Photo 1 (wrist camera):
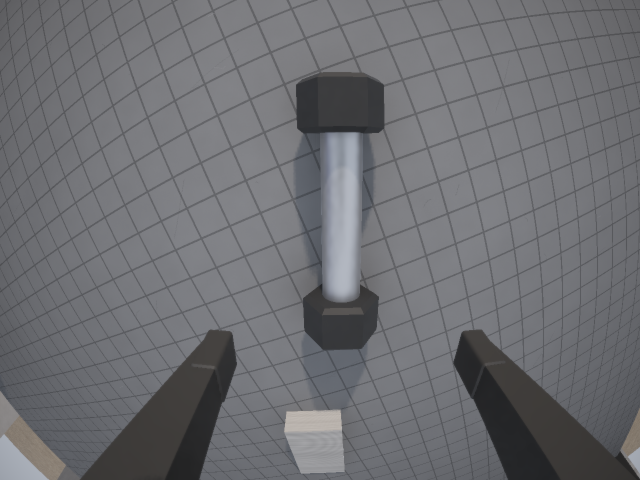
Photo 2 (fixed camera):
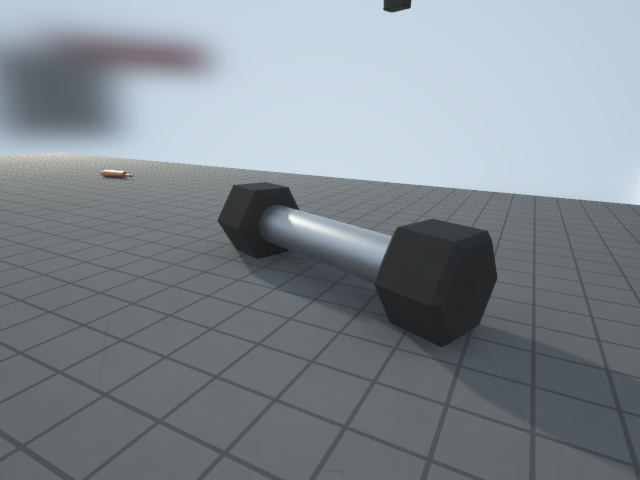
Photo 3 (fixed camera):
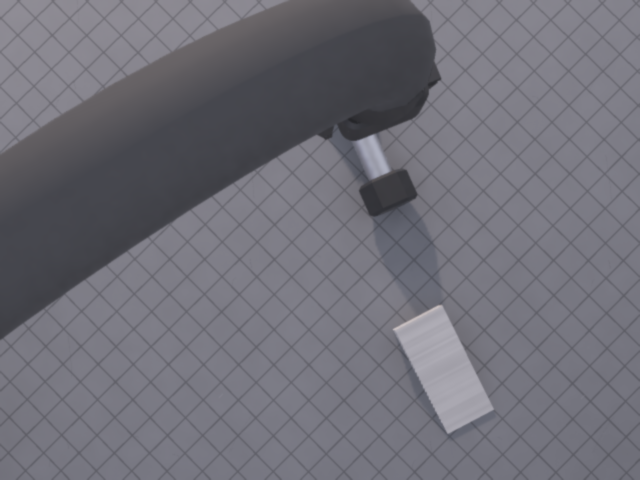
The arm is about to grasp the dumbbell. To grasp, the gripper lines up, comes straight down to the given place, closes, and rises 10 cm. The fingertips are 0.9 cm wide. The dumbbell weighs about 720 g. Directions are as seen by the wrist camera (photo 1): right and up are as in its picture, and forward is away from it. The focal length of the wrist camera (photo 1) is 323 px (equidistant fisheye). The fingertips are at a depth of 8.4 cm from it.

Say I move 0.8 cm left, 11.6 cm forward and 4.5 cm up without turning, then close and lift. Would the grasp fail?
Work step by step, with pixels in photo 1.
Open fingertips: [268, 215] and [369, 217]
Their height above the table: 1.2 cm
Way in: clear.
The fingers overlap it by 2.2 cm from their tips.
Width at the pads: 2.3 cm
Once gripped, the pads press on it head-on.
Weight: about 720 g
Center of mass: [341, 218], 0.1 cm horizontally from the middle of where it's gripped
The pads can hold that.
Answer: No.

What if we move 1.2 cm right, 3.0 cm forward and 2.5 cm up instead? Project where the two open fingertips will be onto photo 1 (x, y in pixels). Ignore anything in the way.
[288, 253] and [457, 255]

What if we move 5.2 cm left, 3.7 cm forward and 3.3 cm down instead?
[150, 380] and [289, 396]
